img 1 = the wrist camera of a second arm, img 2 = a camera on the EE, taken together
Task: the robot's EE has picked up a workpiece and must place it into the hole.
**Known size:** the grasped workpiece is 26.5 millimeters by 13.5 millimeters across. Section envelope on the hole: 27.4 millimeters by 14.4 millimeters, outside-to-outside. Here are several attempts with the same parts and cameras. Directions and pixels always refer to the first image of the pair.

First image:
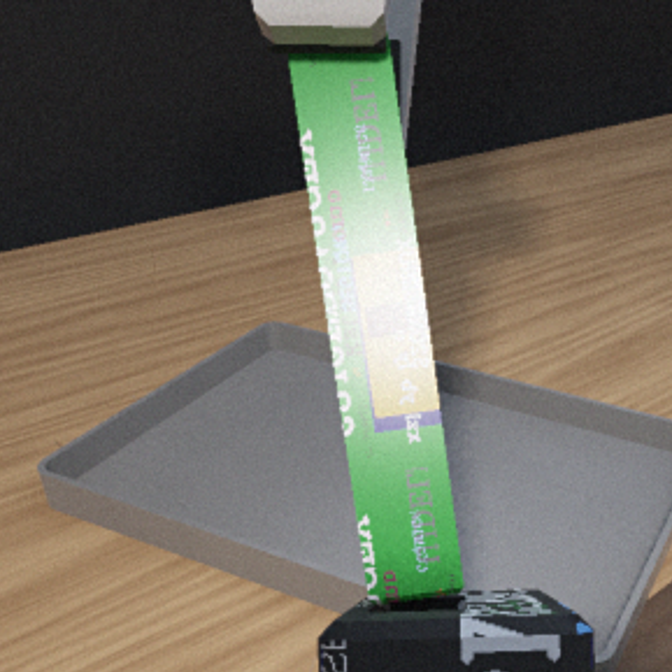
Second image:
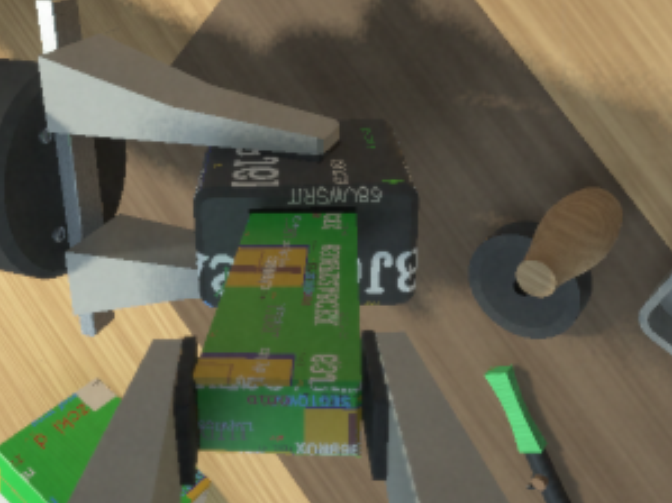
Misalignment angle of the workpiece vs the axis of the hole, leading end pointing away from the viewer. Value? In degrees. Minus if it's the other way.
3.9
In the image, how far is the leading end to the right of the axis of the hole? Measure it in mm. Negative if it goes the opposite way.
0
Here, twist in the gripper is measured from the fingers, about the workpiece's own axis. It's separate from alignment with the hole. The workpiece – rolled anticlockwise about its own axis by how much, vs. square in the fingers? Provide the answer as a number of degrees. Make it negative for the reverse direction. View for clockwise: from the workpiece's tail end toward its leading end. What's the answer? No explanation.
-0.4
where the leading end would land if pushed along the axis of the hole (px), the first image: [421, 603]
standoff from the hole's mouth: 3 mm

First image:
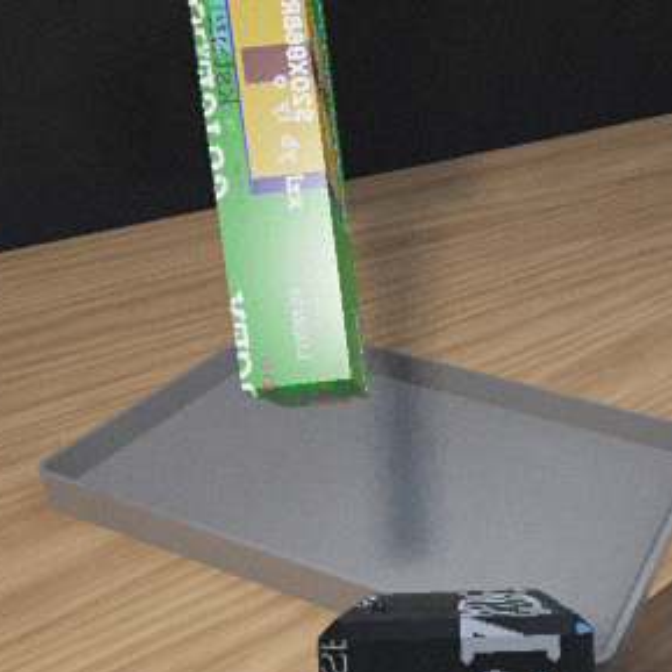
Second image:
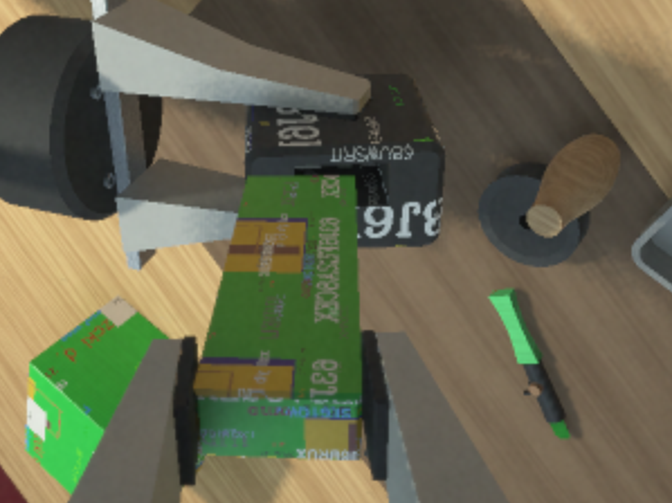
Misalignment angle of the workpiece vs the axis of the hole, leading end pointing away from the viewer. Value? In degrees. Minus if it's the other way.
4.6
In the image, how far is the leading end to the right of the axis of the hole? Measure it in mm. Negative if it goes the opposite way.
-15
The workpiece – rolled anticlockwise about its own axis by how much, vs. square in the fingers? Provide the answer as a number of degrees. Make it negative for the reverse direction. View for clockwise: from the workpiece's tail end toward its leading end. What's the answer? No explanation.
-0.2
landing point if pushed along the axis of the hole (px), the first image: [321, 613]
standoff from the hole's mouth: 30 mm

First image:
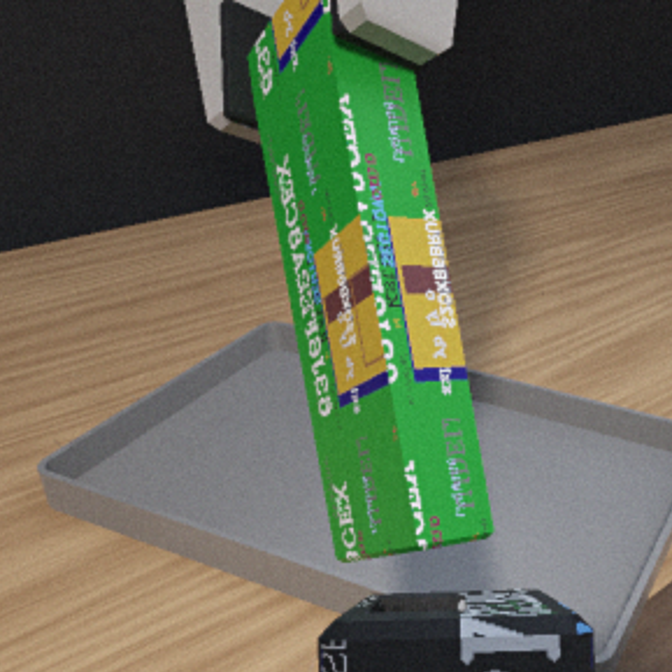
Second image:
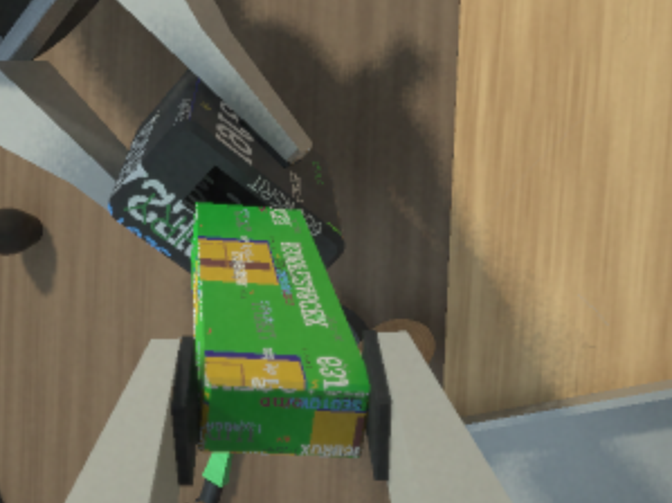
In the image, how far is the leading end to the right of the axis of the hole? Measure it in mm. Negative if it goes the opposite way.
-1
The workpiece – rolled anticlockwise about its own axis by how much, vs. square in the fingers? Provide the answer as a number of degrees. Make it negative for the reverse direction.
-8.5
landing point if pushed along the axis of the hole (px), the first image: [413, 603]
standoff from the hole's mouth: 8 mm

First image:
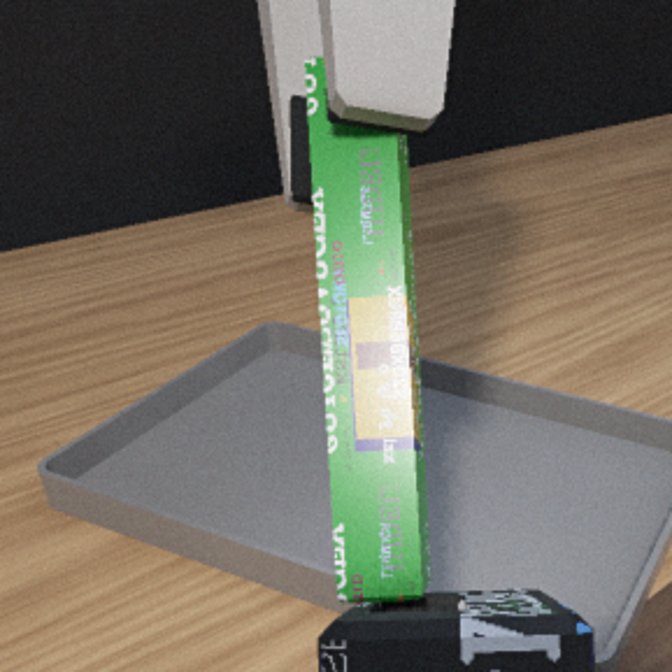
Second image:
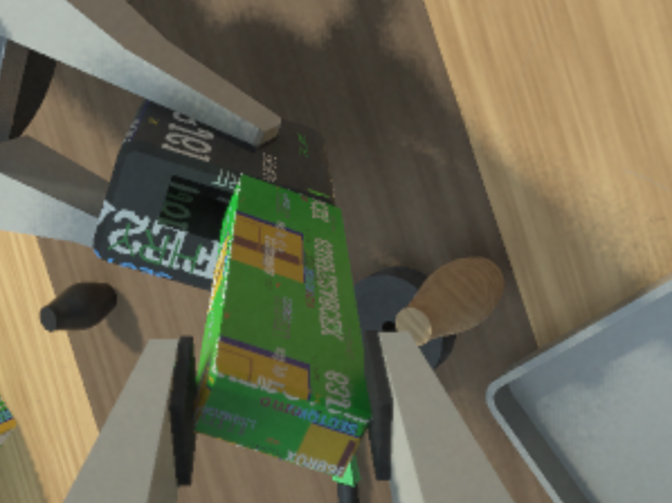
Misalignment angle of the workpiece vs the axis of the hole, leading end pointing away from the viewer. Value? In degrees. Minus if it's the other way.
1.4
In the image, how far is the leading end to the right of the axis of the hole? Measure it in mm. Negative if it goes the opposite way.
-5
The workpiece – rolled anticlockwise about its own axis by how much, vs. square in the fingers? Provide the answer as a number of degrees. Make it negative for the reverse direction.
-22.1
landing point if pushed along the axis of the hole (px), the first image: [389, 598]
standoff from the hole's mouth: 1 mm
